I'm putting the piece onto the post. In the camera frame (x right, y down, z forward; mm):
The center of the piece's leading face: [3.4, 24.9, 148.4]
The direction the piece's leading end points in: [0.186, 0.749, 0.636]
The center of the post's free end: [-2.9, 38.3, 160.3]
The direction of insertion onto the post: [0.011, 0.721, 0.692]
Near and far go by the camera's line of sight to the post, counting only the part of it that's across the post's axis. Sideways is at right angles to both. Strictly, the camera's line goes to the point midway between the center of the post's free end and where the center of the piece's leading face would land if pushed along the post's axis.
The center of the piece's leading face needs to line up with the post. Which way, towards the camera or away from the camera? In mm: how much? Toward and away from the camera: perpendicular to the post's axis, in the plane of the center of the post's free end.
towards, 0.6 mm
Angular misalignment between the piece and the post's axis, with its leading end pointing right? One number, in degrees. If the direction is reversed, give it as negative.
10
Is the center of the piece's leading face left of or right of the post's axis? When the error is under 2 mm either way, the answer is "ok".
right
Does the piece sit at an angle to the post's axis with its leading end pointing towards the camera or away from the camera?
towards
